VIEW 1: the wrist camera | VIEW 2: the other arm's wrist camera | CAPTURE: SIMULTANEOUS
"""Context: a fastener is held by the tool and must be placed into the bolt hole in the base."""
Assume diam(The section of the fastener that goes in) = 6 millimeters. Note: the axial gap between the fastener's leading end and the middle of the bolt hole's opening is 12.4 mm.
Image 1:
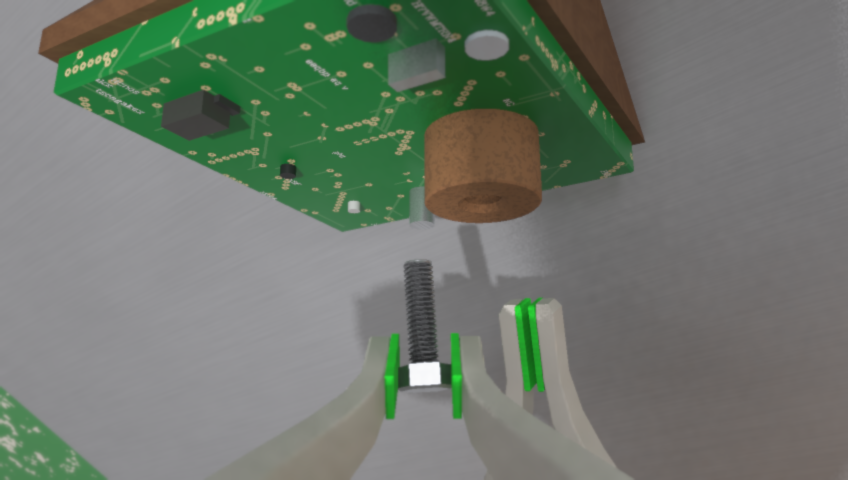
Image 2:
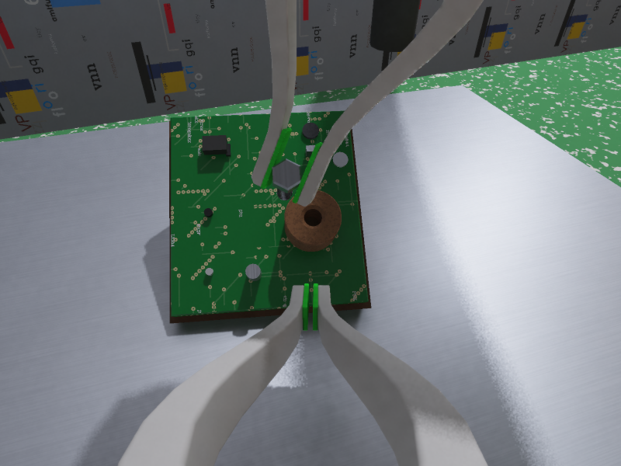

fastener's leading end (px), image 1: (417, 262)
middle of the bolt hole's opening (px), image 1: (483, 204)
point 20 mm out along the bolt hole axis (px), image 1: (485, 300)
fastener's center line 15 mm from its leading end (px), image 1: (422, 338)
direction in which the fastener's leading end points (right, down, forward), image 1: [-0.06, -0.96, 0.28]
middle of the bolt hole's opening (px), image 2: (313, 216)
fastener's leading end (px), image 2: (284, 193)
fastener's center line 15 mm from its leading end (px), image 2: (286, 182)
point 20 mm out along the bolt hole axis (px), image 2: (316, 202)
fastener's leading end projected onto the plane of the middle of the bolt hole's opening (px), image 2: (284, 202)
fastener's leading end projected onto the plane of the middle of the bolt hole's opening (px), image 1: (417, 204)
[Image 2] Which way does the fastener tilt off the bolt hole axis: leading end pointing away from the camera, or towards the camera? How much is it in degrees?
3.5 deg away
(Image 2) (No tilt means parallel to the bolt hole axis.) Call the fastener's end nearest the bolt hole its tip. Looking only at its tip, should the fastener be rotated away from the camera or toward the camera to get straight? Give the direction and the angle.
Toward the camera, 3.5°
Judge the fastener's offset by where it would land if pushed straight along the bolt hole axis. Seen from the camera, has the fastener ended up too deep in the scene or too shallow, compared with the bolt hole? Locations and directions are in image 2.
Too deep
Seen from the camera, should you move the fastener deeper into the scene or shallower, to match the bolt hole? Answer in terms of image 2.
Shallower
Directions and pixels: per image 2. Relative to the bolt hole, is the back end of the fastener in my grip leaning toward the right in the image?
Yes
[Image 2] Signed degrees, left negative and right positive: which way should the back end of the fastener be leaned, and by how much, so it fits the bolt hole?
-2.5°
